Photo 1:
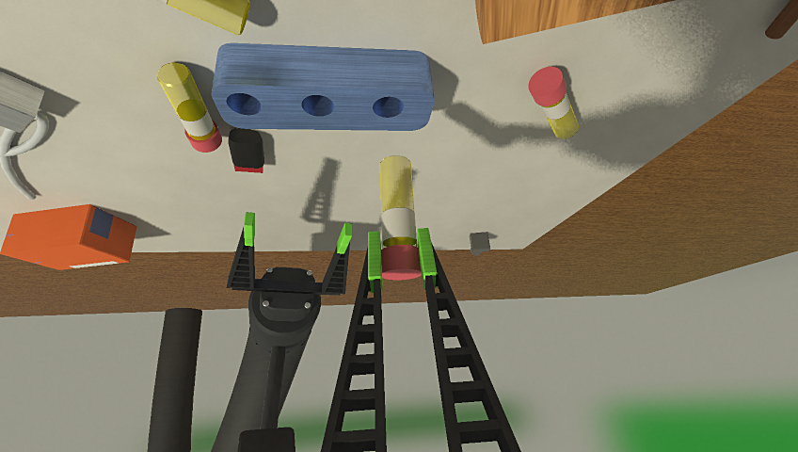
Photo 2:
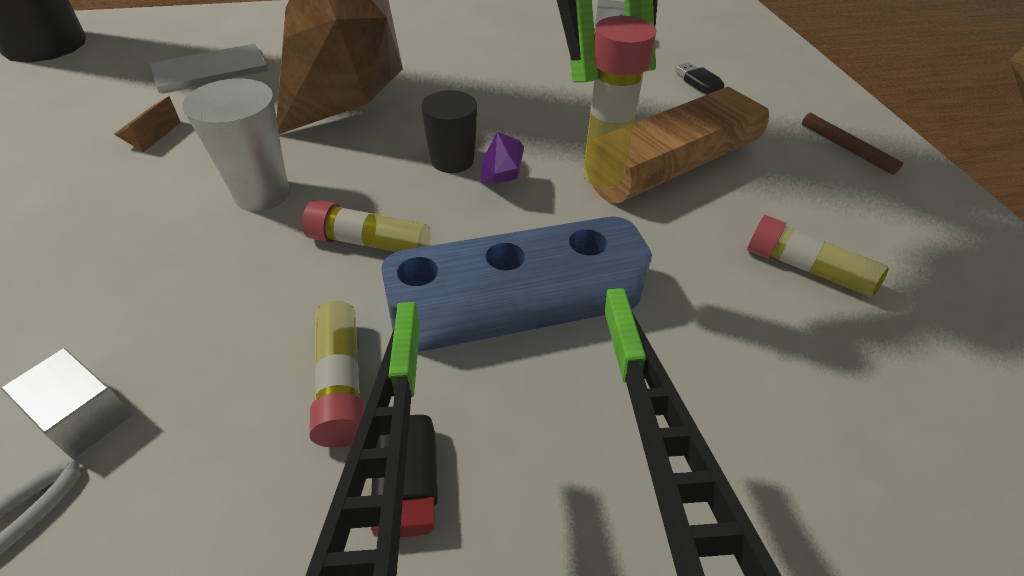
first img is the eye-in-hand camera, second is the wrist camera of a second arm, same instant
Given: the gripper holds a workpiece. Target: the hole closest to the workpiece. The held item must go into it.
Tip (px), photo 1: x=395, y=163
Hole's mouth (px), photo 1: x=388, y=107
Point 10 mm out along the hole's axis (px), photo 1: x=389, y=122
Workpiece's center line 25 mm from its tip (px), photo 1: x=397, y=208
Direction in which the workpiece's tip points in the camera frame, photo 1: [-0.05, -0.93, 0.37]
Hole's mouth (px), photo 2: x=588, y=242
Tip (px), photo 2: x=603, y=177
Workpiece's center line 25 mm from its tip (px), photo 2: x=611, y=119
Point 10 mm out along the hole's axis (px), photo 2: x=591, y=224
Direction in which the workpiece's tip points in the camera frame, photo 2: [-0.01, 0.67, 0.74]
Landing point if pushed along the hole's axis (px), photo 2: x=591, y=242
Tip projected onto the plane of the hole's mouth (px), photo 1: x=391, y=108
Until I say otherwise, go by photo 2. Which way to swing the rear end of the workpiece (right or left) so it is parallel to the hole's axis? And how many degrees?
1° right
